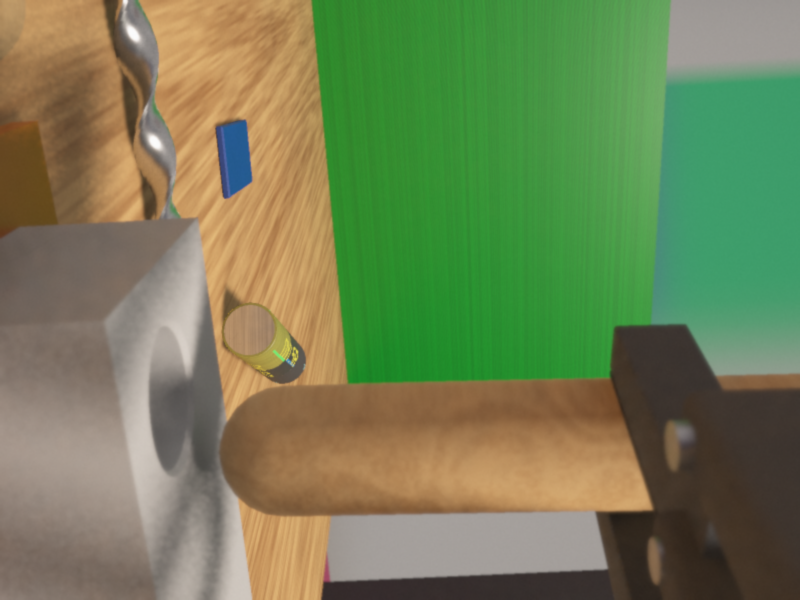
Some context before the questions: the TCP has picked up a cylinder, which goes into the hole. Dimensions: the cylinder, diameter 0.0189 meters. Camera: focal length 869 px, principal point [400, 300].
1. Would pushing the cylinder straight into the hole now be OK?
Not yet. Move the cylinder 0.008 m up in the image and 0.013 m towards the camera. Then slide it straight in.
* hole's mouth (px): [173, 397]
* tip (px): [222, 451]
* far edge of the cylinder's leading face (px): [225, 451]
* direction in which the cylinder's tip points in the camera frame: [-1.00, 0.03, 0.03]
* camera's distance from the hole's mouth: 12.0 cm
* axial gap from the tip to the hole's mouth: 0.003 m
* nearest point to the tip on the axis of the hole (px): [197, 396]
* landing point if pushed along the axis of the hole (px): [200, 452]
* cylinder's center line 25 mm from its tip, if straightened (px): [392, 443]
